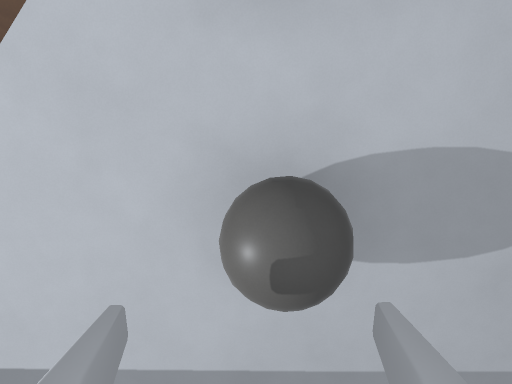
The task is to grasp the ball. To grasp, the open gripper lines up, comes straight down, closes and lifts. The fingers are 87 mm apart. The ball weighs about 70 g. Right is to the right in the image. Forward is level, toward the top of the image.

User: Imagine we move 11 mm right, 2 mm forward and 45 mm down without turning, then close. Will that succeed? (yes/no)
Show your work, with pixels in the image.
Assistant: Open fingertips: (177, 253) and (373, 251)
Their height above the table: 38 mm
Way in: clear.
The fingers overlap it by 23 mm from their tips.
Width at the pads: 58 mm
Once gripped, the pads press on it about 10° from head-on.
Weight: about 70 g
Center of mass: (286, 242), 1 mm horizontally from the middle of where it's gripped
The pads can hold that.
Answer: yes
